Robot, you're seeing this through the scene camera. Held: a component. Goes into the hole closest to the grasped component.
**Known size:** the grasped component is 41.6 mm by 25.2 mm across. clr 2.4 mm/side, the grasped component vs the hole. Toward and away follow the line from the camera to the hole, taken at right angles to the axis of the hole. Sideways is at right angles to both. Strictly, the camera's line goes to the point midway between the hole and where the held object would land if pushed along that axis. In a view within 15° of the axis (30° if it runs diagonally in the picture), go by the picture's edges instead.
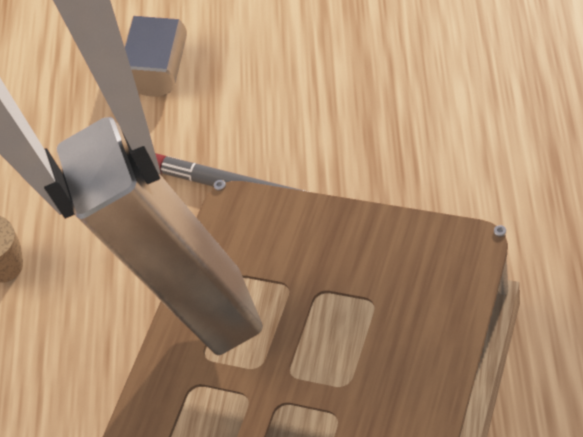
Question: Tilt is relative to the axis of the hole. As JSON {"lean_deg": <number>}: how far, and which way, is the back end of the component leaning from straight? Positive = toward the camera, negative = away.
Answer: {"lean_deg": -5}
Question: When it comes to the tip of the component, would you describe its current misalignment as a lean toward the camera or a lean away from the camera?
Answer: Toward
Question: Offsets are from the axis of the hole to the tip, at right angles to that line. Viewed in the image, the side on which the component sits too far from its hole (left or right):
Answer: Left
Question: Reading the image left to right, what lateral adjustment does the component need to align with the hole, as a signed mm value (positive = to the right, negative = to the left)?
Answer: +5.8 mm
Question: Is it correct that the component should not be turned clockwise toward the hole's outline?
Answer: No
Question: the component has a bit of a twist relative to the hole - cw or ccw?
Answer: ccw
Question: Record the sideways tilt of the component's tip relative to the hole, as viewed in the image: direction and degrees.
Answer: Right, 10°
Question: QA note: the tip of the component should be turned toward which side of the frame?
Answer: Left
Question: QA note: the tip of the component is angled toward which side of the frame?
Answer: Right
